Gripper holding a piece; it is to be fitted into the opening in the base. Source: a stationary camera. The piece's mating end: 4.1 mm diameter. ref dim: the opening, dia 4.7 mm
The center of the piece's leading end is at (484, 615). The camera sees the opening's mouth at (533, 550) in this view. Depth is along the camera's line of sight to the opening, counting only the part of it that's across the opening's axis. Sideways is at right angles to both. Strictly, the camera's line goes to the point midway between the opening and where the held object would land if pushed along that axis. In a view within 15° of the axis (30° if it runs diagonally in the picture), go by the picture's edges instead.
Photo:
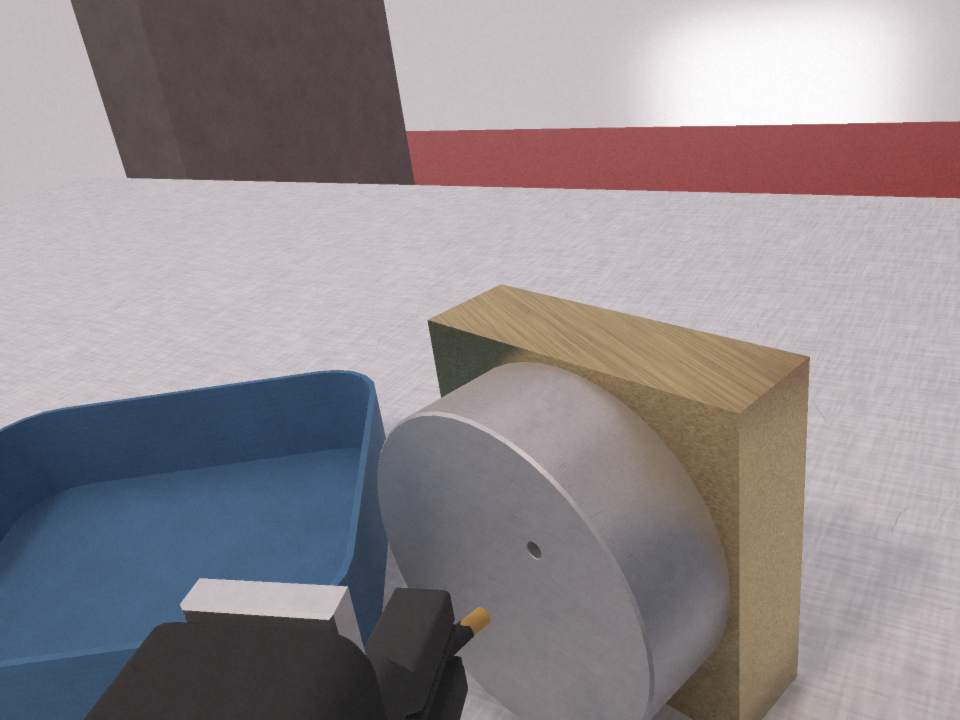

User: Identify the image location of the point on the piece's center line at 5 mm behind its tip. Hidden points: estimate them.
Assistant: (467, 628)
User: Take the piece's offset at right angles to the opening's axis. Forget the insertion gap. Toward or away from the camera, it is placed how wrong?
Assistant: Too much toward the camera
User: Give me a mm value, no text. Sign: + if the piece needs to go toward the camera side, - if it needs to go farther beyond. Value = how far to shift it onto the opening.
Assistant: -9.7
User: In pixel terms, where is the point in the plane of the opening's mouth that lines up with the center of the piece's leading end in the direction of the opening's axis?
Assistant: (563, 552)
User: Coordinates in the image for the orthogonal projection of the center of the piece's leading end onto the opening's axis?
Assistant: (456, 610)
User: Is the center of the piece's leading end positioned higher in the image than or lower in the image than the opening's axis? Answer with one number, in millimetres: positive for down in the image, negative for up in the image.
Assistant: 4.4
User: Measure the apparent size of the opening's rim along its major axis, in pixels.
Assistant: 20 px
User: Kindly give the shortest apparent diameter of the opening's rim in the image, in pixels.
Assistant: 10 px
